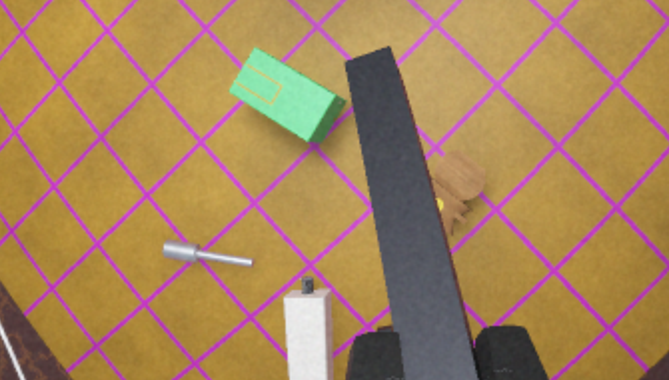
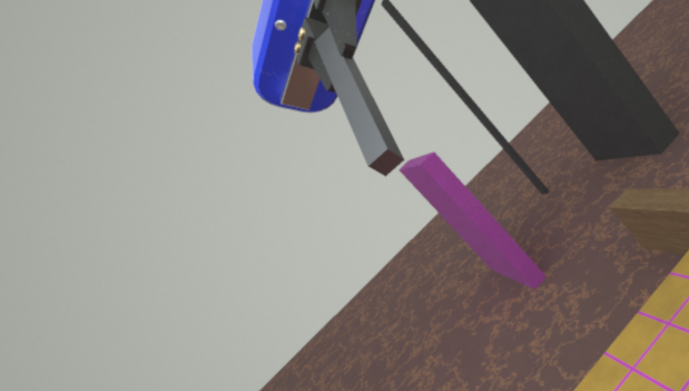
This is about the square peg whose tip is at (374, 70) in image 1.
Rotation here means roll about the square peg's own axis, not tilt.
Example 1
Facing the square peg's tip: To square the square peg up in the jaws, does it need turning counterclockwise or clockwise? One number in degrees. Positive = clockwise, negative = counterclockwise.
-25.5
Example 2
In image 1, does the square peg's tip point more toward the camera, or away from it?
Away
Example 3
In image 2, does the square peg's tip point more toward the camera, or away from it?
Toward
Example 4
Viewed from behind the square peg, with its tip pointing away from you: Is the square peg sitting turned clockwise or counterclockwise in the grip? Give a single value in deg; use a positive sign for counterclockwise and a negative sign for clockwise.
25.5
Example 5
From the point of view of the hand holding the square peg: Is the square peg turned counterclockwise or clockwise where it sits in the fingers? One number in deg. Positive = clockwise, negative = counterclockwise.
-25.5
